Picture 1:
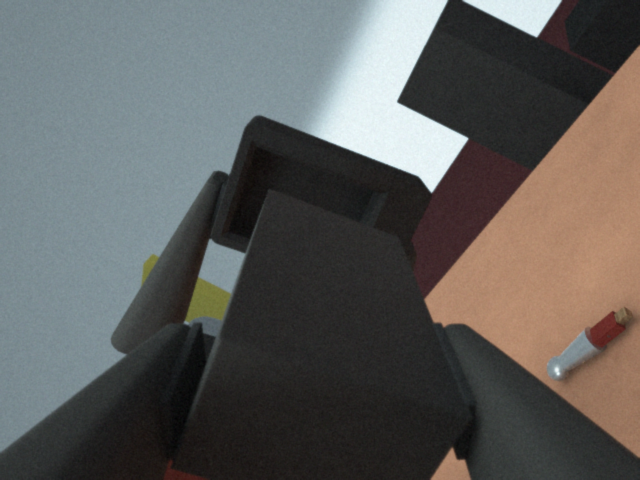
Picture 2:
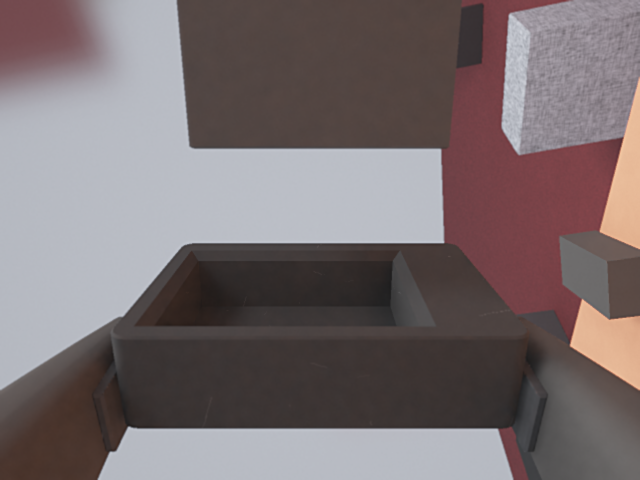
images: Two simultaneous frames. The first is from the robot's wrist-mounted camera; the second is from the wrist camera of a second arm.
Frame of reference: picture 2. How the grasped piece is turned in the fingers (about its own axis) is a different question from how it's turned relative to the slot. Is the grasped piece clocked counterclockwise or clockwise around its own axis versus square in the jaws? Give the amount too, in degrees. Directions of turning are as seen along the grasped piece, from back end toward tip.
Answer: clockwise, 21 degrees
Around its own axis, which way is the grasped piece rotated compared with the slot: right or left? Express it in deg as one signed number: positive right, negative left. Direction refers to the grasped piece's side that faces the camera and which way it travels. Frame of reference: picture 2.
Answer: -1
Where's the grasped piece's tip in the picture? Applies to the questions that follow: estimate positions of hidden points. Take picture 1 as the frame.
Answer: (317, 253)
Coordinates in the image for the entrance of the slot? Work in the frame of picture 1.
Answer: (302, 214)
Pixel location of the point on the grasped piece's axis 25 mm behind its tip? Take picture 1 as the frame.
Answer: (317, 292)
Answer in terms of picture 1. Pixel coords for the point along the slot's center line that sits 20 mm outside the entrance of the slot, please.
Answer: (301, 235)
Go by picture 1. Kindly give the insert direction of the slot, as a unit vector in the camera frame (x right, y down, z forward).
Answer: [0.00, -0.39, 0.92]
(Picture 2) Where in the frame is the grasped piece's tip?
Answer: (319, 139)
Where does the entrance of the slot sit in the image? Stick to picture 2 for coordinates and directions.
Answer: (291, 281)
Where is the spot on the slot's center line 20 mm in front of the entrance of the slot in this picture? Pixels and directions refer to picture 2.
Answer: (289, 187)
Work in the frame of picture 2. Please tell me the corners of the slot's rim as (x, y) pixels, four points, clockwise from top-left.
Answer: (197, 253), (393, 253), (422, 320), (149, 320)
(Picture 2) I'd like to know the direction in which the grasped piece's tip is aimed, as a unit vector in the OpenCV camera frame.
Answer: [0.00, 0.95, 0.32]
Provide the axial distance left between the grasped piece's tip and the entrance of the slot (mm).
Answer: 29.2 mm
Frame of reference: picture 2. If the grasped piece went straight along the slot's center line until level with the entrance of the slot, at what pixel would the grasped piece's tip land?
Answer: (319, 281)
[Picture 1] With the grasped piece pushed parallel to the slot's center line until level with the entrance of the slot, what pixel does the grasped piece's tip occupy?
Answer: (318, 220)
